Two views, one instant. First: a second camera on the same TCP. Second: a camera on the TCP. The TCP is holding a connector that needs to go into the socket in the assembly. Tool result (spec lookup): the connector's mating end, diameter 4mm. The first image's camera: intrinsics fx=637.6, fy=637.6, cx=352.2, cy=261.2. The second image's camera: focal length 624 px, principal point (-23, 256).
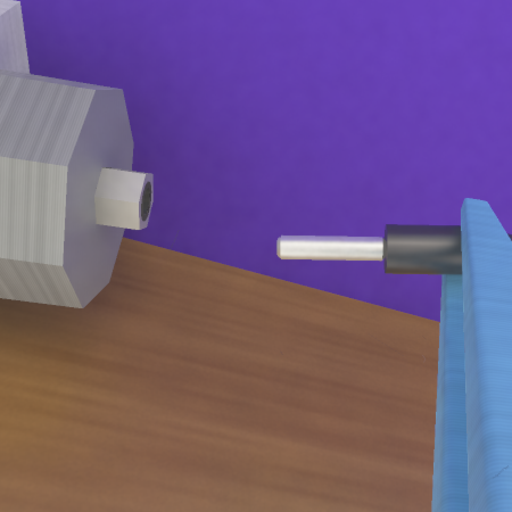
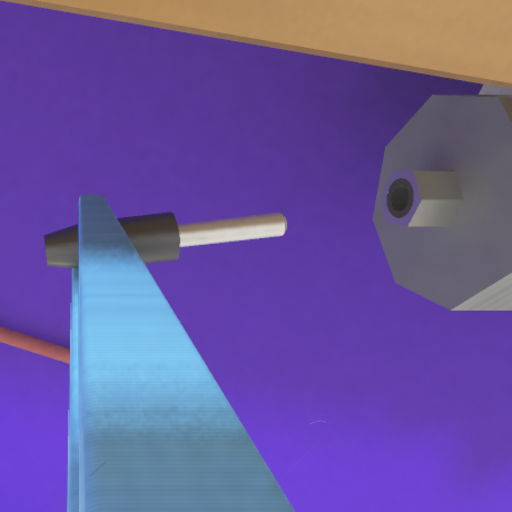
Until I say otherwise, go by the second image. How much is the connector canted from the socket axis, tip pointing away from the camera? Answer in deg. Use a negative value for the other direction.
-5.2
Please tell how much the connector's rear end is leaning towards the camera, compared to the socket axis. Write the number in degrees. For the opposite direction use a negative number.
-5.2
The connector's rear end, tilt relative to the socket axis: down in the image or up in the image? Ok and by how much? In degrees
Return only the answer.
6.8 degrees down
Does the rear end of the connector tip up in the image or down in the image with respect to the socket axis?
Down
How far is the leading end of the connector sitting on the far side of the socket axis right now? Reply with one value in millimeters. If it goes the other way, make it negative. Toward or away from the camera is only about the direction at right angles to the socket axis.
-6
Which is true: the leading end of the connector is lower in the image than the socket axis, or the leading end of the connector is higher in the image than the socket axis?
Lower
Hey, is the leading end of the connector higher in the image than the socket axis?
No
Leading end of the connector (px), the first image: (277, 247)
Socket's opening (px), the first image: (146, 201)
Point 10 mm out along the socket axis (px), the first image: (204, 210)
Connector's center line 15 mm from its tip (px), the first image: (367, 248)
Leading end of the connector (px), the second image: (283, 223)
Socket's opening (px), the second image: (399, 198)
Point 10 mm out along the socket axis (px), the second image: (343, 198)
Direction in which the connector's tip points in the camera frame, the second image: [0.99, -0.11, -0.10]
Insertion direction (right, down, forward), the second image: [1.00, 0.00, 0.00]
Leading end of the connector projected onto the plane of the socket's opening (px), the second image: (424, 223)
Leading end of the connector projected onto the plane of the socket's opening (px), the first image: (134, 226)
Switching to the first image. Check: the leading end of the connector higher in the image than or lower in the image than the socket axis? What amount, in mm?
4 mm lower
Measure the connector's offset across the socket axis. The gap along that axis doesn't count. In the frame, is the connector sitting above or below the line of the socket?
Below
